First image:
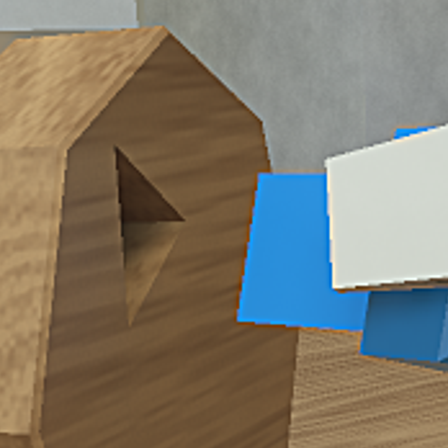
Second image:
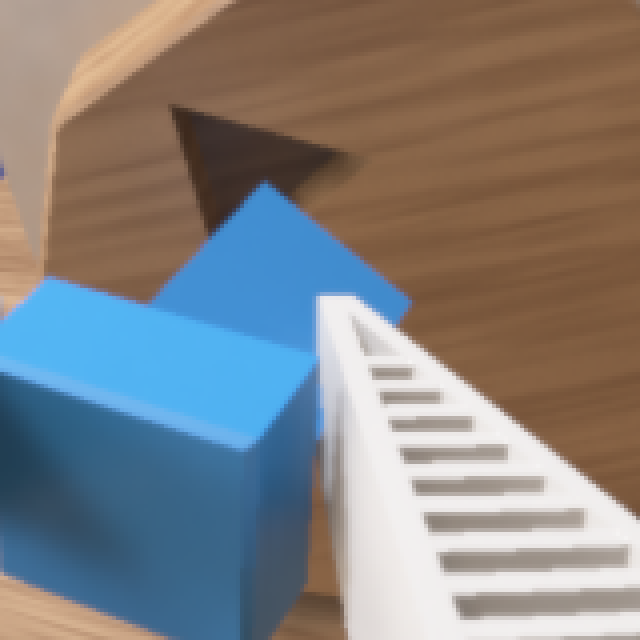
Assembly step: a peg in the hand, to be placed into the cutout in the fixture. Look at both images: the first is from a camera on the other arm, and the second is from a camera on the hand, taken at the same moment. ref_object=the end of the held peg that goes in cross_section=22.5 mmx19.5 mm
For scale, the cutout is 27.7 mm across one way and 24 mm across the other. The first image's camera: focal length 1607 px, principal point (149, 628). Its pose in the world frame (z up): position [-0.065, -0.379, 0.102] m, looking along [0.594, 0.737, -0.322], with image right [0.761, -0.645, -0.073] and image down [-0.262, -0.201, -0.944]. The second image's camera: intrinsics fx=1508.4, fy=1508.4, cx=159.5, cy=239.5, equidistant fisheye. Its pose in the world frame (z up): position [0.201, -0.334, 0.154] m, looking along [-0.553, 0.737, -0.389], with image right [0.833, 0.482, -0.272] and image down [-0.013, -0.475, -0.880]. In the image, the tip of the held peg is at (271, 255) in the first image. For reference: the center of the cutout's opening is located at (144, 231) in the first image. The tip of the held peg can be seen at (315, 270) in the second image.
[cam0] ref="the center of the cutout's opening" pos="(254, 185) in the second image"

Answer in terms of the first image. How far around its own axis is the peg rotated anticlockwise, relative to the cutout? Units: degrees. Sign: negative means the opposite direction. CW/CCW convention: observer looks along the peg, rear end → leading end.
-16.8
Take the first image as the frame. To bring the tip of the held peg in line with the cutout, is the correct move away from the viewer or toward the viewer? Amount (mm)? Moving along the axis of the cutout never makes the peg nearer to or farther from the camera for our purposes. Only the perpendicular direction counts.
7.6 mm toward
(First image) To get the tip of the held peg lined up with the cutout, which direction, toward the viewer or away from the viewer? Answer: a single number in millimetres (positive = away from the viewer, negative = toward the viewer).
-7.6
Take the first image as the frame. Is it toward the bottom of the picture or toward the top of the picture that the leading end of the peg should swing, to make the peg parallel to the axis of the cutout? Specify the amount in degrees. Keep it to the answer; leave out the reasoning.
2.3 degrees down
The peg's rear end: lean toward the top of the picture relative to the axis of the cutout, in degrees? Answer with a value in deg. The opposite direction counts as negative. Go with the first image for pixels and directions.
-2.3
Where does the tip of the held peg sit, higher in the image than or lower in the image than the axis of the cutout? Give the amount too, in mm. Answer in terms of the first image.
4.2 mm lower
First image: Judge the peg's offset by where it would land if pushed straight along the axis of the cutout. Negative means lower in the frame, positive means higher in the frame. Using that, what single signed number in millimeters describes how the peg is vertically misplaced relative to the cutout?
-4.2 mm
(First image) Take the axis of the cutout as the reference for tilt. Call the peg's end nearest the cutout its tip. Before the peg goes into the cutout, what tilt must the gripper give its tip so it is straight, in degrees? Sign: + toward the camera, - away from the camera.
+23.5°
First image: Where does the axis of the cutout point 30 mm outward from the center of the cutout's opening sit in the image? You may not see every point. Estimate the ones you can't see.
(323, 226)
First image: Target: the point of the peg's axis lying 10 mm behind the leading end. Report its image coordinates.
(317, 257)
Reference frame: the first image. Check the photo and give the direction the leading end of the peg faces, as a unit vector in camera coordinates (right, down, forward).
[-0.65, -0.20, 0.73]
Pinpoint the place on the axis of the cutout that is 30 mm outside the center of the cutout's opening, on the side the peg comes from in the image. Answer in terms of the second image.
(243, 289)
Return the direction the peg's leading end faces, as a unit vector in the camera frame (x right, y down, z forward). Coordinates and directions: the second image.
[0.48, -0.47, 0.74]
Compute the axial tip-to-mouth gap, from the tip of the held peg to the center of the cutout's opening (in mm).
18.6
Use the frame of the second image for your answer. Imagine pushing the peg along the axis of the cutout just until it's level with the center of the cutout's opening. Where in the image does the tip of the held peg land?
(316, 207)
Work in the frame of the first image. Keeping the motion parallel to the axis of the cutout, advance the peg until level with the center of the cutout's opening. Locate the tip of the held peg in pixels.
(165, 257)
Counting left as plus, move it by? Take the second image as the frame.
8.3 mm
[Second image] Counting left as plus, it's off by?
-8.3 mm
